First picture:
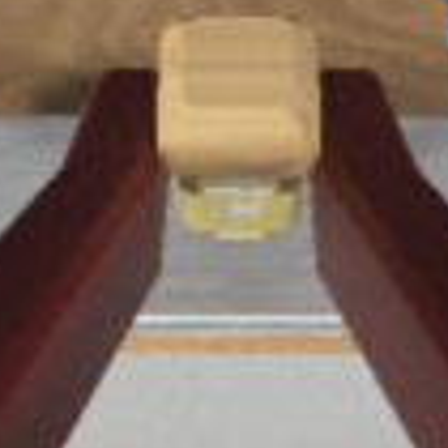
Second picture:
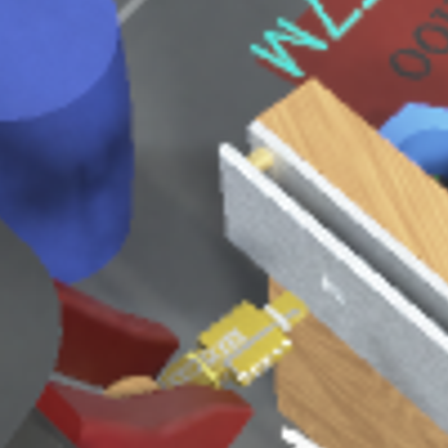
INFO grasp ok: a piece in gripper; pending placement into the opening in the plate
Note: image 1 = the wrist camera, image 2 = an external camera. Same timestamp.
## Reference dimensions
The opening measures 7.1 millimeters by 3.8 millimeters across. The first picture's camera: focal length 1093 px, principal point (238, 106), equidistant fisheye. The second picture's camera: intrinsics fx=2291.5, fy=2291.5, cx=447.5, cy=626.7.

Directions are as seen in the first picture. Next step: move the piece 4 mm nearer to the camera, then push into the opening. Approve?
Not yet. That move goes the wrong way. Move the piece 4 mm further from the camera. Then guide it straight in.
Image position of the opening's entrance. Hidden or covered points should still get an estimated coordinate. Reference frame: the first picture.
(237, 223)
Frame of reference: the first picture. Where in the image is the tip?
(238, 230)
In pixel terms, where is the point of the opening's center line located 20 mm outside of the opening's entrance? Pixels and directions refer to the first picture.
(237, 179)
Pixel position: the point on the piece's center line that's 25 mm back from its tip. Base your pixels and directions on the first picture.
(238, 170)
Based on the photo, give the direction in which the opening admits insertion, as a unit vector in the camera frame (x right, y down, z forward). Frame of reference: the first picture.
[0.00, 0.39, 0.92]
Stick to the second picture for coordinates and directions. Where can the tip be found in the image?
(298, 302)
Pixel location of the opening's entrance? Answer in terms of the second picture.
(332, 288)
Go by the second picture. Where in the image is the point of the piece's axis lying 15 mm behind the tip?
(247, 341)
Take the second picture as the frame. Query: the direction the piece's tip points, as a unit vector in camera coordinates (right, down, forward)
[0.72, -0.61, 0.33]
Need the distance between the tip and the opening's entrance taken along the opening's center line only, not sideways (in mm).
10 mm
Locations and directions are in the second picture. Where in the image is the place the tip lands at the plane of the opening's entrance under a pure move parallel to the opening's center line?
(331, 277)
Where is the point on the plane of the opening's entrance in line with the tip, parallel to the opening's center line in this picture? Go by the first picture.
(238, 248)
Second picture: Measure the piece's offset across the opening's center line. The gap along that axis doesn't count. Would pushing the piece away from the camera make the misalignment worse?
No
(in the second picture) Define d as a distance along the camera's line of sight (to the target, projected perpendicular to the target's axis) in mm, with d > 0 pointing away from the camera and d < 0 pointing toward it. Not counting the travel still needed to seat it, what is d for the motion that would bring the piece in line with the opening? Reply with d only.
3
